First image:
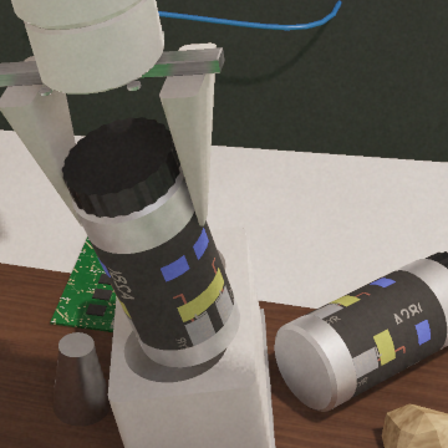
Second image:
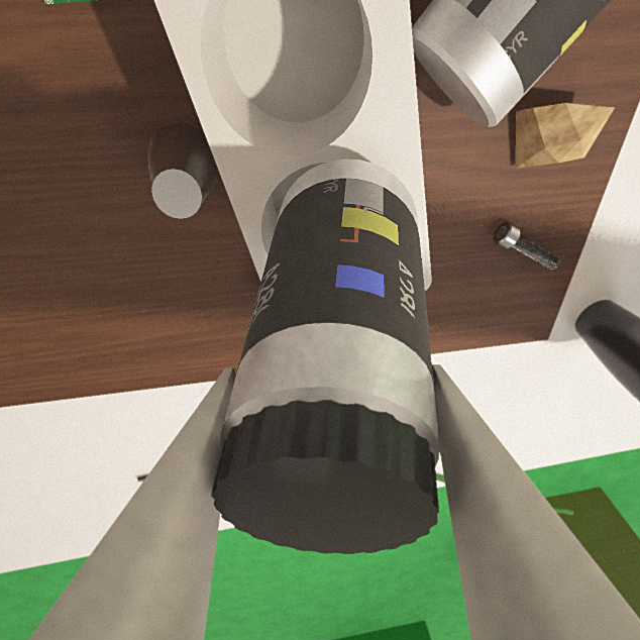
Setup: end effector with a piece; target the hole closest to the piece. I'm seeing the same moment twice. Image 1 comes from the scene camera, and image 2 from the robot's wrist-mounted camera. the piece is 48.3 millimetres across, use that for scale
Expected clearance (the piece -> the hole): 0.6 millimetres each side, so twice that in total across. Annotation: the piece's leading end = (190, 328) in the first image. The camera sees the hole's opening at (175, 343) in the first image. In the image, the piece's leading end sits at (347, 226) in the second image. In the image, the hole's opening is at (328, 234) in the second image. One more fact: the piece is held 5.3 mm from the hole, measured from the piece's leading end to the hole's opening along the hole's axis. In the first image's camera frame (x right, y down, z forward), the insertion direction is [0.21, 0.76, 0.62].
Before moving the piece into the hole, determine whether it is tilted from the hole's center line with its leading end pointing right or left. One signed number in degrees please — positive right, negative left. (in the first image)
7
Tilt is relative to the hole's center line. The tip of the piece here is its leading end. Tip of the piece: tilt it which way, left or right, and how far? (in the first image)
7° to the left
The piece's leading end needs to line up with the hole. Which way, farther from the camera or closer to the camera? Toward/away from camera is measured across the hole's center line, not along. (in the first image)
closer
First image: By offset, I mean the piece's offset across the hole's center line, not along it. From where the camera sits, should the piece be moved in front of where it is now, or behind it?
in front
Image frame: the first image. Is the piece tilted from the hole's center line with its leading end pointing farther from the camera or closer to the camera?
farther
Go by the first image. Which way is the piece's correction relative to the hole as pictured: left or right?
Left
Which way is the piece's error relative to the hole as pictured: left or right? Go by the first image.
Right
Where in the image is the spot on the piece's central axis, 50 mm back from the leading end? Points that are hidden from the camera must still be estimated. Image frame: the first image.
(159, 254)
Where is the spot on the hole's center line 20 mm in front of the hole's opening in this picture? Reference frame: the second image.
(328, 260)
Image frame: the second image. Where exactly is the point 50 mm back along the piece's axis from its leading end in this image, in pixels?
(339, 323)
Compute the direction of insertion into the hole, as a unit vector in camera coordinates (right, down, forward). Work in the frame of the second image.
[0.01, -0.70, 0.71]
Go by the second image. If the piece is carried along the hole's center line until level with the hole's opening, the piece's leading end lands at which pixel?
(347, 220)
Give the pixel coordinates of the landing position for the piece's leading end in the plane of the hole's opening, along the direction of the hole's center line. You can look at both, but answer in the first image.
(192, 336)
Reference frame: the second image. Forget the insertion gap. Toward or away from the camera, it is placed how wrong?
Too much toward the camera
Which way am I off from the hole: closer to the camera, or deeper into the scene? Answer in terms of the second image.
Closer to the camera.
